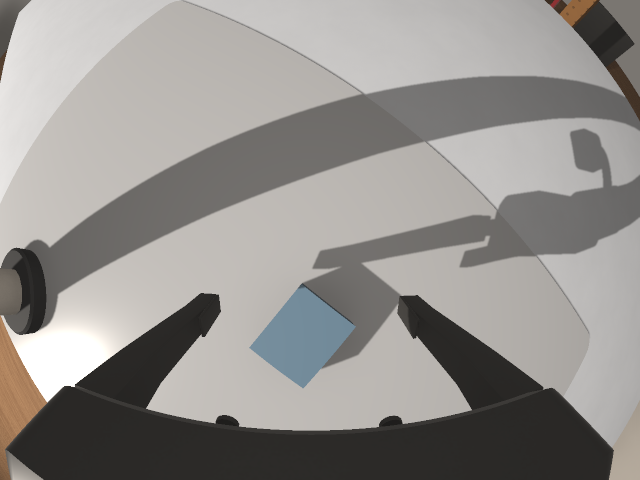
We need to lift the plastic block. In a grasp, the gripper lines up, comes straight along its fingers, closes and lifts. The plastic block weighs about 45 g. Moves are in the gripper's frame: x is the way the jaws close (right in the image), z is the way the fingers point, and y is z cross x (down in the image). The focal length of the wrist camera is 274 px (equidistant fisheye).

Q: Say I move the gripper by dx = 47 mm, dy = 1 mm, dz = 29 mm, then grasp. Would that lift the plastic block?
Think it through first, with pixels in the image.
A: Open fingertips: [307, 286] and [448, 283]
Their height above the table: 14 mm
Way in: a finger hits the plastic block at [303, 302].
Answer: No

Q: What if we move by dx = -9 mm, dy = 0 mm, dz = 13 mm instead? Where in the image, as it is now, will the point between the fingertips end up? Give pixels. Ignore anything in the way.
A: [293, 295]

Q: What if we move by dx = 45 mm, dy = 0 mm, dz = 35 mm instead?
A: [379, 281]
